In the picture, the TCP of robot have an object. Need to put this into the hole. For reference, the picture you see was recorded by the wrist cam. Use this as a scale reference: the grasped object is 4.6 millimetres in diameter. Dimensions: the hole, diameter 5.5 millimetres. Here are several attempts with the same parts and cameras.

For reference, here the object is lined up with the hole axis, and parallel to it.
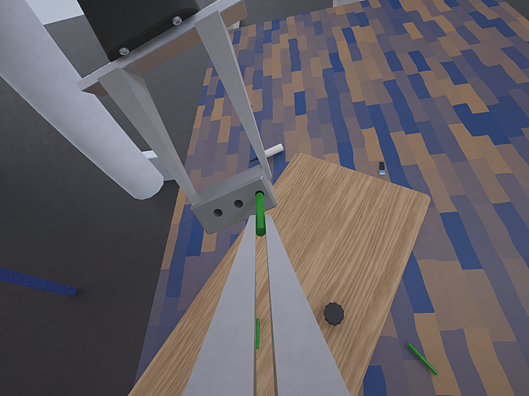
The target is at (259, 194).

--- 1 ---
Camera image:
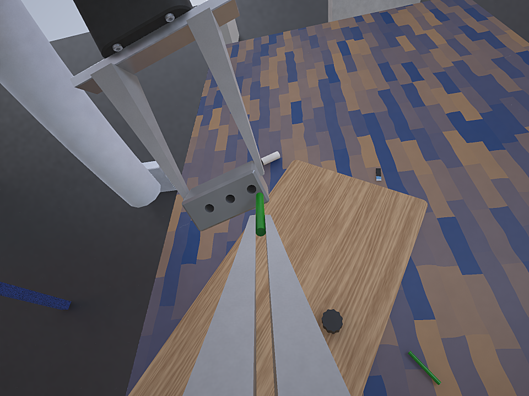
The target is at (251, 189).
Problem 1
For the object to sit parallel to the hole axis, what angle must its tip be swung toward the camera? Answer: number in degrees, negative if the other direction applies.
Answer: -3
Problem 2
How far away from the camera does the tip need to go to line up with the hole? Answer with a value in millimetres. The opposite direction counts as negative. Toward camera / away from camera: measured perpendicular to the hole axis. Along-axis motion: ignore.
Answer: -3.5
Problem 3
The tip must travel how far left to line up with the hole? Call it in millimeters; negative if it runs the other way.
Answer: 4.7
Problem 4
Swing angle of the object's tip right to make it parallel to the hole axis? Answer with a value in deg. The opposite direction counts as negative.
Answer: 0
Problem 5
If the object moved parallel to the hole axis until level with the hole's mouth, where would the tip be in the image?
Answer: (259, 194)
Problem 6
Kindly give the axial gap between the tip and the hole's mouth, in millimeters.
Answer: 1.9 mm

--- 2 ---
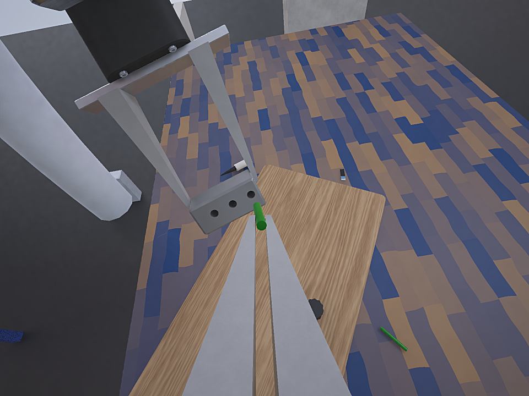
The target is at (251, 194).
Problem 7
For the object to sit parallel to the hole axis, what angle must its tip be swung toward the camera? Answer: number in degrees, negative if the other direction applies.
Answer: 12
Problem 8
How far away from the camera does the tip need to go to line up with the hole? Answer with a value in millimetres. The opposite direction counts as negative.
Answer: 1.7
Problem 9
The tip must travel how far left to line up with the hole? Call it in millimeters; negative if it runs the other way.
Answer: 0.8
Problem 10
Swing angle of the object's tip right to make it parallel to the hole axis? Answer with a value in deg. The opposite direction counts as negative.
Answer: -2
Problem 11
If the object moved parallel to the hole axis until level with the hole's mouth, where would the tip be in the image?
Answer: (251, 192)
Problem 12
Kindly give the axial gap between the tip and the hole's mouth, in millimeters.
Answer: 23.9 mm

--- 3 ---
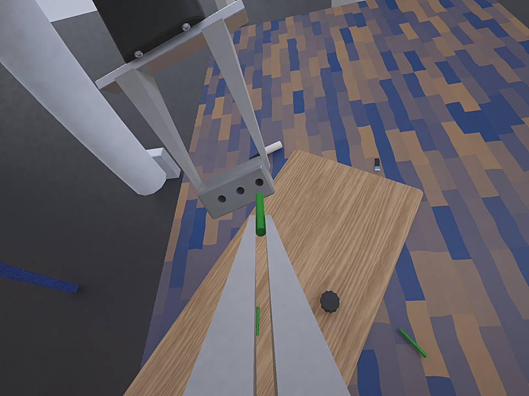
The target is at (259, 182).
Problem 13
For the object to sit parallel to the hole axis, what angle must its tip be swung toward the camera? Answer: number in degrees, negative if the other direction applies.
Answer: 0
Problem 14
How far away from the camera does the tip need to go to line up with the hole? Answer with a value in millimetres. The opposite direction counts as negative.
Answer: 0.2
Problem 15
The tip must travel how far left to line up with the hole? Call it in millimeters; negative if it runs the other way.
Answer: -0.2
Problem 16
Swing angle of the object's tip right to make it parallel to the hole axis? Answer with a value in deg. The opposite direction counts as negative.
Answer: 0
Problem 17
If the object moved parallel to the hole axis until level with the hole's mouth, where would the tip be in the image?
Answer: (259, 182)
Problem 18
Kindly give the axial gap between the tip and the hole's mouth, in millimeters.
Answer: 20.9 mm

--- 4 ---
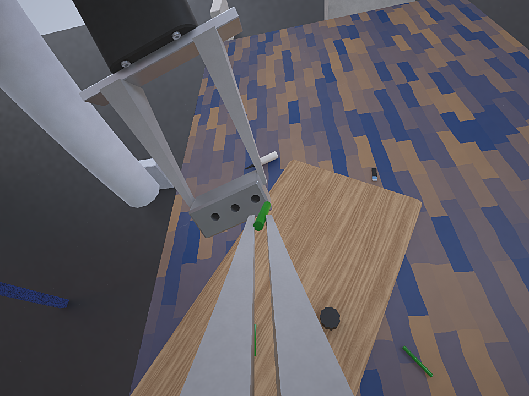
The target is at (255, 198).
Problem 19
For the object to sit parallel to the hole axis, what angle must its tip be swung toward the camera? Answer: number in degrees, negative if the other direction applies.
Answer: 12
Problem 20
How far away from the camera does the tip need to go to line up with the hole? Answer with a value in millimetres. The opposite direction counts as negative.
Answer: -1.4
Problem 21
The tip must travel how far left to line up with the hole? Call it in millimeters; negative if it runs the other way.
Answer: 6.7
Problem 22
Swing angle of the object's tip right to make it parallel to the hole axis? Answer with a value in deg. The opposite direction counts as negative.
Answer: -9
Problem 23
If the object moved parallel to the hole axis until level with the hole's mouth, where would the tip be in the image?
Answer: (266, 199)
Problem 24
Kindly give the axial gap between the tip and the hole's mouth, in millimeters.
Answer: 7.5 mm

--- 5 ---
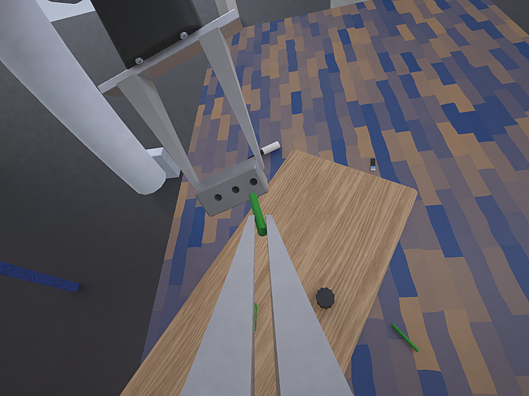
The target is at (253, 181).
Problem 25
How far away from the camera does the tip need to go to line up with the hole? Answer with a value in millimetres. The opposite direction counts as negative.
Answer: 3.4
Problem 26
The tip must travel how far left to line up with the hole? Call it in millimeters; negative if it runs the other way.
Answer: -0.2
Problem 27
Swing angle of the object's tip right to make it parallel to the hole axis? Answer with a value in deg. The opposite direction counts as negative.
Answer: 7
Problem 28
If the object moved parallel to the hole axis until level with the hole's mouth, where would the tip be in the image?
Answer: (253, 177)
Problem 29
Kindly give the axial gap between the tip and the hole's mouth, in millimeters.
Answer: 30.0 mm

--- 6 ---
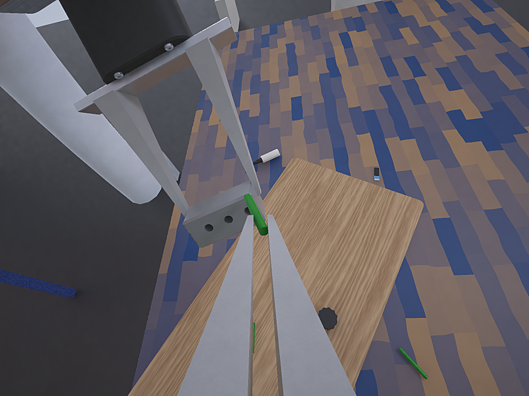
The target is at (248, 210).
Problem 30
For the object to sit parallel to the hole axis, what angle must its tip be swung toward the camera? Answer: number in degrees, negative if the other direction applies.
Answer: 2
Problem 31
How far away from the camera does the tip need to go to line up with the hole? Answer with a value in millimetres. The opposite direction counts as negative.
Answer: 11.5
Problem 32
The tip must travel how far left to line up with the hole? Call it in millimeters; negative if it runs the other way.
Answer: -1.0
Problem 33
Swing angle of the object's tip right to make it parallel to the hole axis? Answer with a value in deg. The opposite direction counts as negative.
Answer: 13
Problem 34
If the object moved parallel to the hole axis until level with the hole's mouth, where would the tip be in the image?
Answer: (247, 194)
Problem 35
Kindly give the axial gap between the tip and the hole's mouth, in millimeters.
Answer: 4.5 mm

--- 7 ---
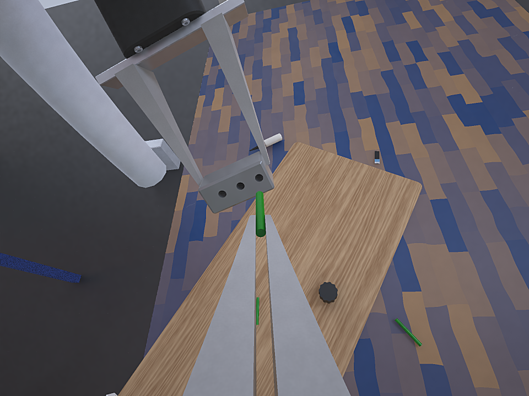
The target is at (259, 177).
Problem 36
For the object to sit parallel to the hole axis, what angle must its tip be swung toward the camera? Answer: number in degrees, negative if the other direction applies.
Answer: 0
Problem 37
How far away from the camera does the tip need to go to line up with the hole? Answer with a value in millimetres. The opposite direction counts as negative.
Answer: 0.1
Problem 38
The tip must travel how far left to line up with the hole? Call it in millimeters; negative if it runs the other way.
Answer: 0.0
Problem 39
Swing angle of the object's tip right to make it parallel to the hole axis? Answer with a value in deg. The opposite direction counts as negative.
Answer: 0
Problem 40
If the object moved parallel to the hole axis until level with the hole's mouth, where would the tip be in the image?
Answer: (259, 177)
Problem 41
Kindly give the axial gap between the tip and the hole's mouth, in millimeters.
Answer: 24.8 mm
